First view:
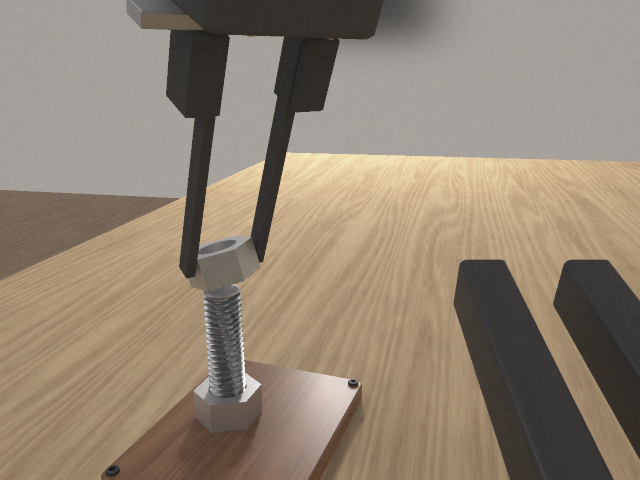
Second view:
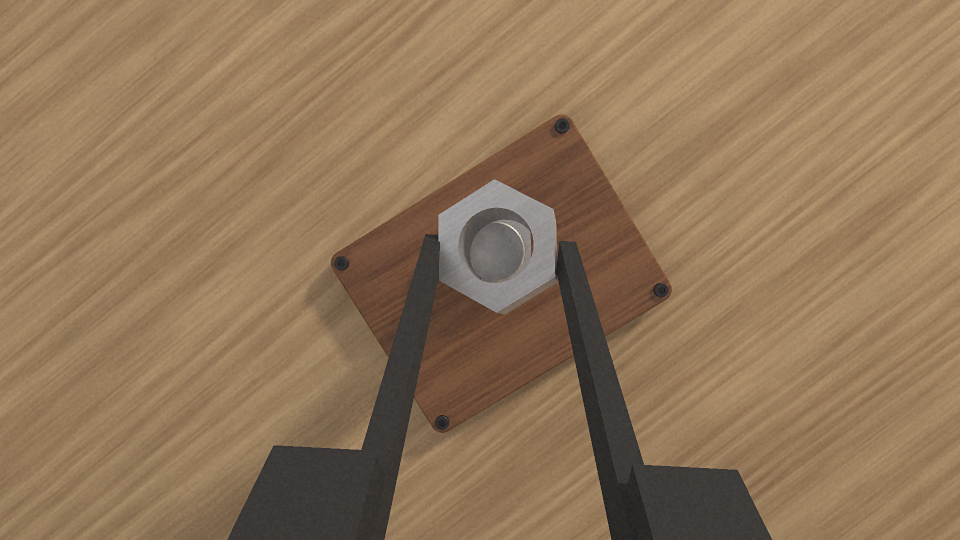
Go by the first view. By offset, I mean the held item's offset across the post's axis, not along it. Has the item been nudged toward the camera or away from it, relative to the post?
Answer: Away from it
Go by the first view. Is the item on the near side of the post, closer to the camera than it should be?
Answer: No
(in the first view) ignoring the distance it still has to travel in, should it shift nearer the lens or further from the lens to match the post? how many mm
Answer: nearer the lens, 0.9 mm
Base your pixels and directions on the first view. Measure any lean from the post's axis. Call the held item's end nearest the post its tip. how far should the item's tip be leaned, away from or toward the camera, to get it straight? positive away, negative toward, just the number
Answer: +4°
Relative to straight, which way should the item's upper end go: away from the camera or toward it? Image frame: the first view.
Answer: Its upper end should go toward the camera.
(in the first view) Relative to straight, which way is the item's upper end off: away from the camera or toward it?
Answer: Its upper end is off away from the camera.
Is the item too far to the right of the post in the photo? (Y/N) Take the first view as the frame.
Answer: Y
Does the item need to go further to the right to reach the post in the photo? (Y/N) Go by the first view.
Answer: N
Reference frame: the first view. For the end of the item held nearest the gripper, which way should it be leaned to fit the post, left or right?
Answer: right
